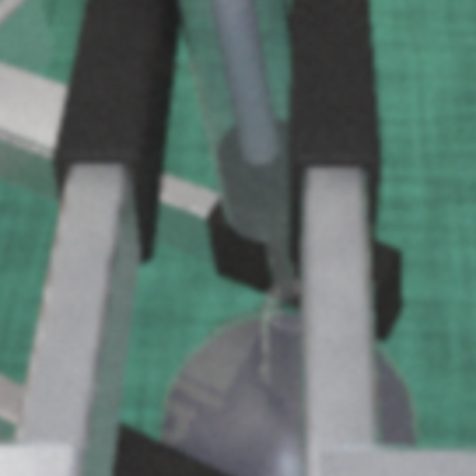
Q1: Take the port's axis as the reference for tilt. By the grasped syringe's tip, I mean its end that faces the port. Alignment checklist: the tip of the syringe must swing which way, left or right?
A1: left

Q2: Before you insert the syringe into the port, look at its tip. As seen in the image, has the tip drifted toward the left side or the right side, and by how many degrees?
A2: The right side, 7 degrees

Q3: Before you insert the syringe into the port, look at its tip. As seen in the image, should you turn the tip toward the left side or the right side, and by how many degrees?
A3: The left side, 7 degrees

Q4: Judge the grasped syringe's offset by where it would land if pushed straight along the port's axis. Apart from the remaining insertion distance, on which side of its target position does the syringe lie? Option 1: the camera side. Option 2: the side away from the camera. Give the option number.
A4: 2

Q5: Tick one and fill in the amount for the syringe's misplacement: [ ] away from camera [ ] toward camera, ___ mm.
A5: Away from camera, 1 mm

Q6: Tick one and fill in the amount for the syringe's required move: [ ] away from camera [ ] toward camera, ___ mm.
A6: Toward camera, 1 mm
